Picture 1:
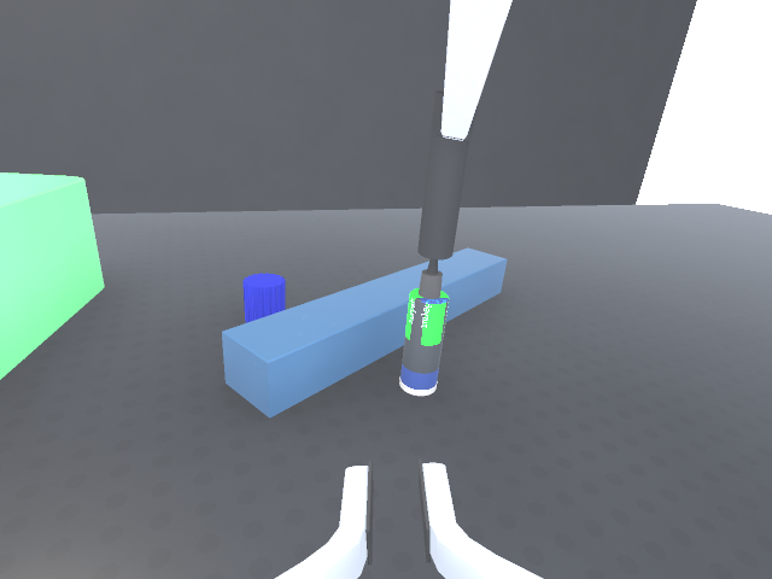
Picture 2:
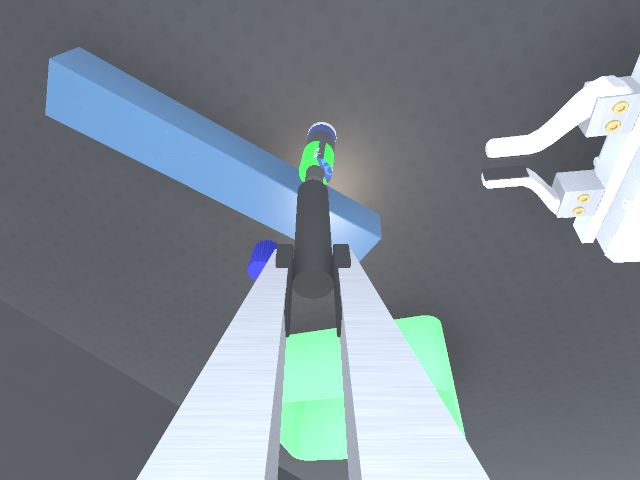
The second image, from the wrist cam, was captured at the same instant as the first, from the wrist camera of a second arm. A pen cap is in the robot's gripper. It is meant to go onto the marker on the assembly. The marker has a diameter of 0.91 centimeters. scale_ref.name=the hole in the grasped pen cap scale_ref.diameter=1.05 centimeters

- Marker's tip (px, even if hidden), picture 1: [434, 257]
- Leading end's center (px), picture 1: [435, 253]
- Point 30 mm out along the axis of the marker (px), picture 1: [444, 179]
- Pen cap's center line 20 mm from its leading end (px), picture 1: [441, 203]
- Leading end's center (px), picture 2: [312, 192]
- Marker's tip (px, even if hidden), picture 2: [312, 190]
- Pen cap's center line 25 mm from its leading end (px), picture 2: [312, 226]
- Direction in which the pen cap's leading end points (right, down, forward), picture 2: [0.00, -0.65, 0.76]
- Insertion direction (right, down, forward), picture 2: [0.09, -0.65, 0.76]
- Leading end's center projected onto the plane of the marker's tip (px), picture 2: [313, 190]
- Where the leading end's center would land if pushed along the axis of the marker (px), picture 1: [434, 258]
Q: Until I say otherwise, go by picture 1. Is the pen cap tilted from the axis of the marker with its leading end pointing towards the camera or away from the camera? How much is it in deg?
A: 6 deg away
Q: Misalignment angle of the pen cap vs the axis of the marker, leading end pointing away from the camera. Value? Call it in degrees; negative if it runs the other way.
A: +6
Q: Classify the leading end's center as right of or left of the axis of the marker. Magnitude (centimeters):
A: 0.0 cm
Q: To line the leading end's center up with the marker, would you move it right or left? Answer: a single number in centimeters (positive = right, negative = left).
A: 0.0
